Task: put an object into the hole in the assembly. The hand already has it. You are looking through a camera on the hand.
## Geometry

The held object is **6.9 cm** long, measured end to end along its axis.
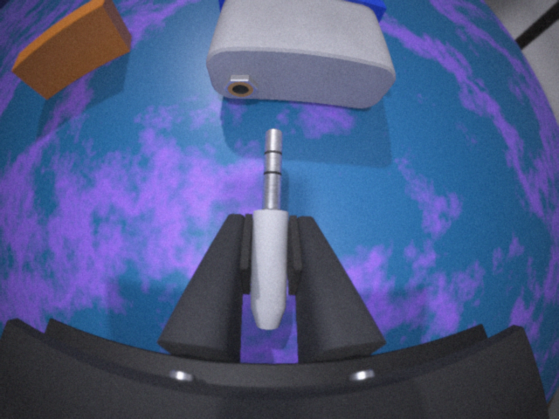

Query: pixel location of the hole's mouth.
(240, 89)

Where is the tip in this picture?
(274, 131)

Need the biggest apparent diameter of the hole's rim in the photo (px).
17 px

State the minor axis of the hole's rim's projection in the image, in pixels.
10 px

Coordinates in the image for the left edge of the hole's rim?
(232, 89)

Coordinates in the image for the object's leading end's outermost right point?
(280, 131)

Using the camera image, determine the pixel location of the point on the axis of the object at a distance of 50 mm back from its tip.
(269, 272)

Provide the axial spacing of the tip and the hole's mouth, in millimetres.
18.8 mm

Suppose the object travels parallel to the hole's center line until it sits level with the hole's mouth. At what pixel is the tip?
(275, 90)

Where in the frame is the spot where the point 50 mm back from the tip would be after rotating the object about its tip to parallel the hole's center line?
(269, 272)

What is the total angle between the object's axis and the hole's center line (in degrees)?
0°
